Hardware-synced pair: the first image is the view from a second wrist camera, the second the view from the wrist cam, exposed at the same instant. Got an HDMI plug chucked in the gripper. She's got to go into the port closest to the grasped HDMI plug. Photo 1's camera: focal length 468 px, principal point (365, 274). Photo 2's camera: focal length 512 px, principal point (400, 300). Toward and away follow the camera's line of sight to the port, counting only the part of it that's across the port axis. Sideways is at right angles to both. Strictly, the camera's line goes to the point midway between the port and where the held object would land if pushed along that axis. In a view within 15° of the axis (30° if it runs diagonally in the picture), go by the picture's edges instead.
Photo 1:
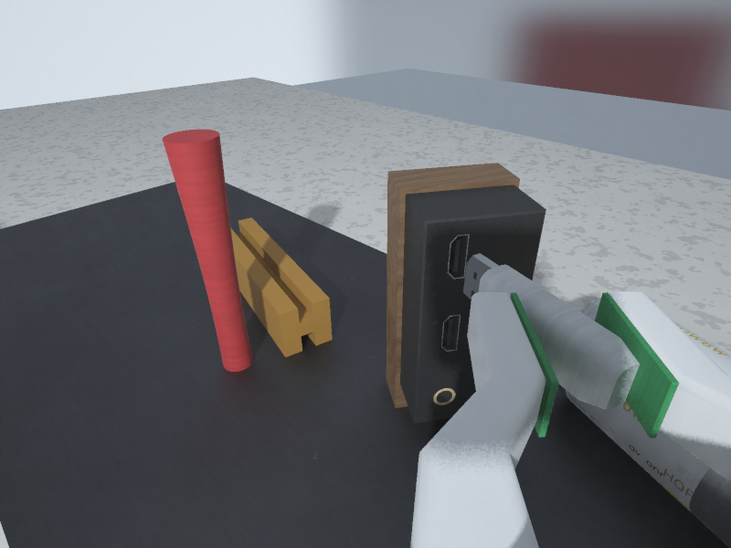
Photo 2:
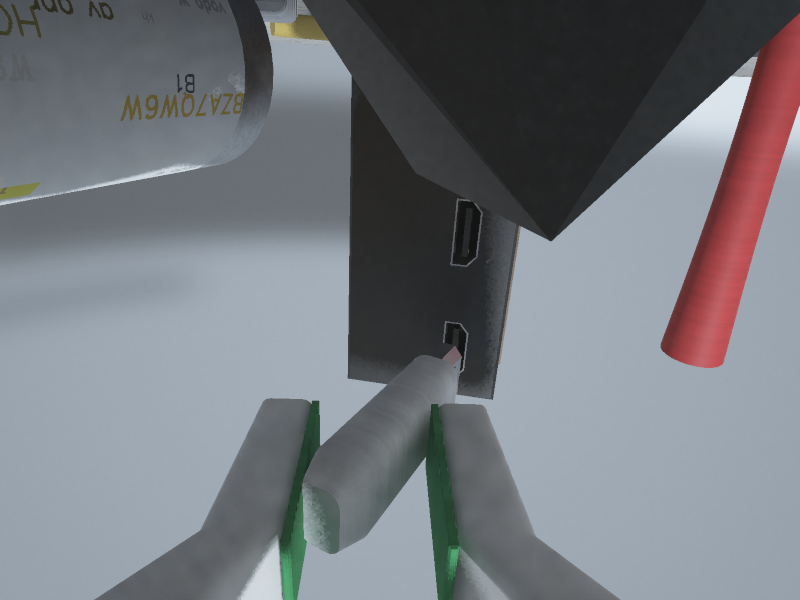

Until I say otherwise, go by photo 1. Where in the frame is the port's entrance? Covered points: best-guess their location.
(457, 257)
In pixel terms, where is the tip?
(470, 275)
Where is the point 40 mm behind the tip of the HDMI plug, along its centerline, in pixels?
(584, 359)
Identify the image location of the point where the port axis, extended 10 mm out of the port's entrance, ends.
(469, 273)
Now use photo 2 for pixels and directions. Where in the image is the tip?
(450, 372)
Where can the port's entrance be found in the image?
(454, 350)
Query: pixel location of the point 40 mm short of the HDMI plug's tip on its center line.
(354, 478)
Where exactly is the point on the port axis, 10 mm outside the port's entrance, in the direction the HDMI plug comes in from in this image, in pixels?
(450, 371)
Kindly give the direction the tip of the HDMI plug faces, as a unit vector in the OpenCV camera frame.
[0.47, -0.32, 0.82]
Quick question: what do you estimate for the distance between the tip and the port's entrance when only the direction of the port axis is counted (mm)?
10.7 mm
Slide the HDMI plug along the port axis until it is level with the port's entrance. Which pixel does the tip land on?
(454, 349)
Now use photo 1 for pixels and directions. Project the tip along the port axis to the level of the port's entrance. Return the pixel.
(457, 258)
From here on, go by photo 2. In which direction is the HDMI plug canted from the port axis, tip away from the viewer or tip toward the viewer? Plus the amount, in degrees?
0 degrees
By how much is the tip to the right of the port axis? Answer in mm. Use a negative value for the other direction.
0.0
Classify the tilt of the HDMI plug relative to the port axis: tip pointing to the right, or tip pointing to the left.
right
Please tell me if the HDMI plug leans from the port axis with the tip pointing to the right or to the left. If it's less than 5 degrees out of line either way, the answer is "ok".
right
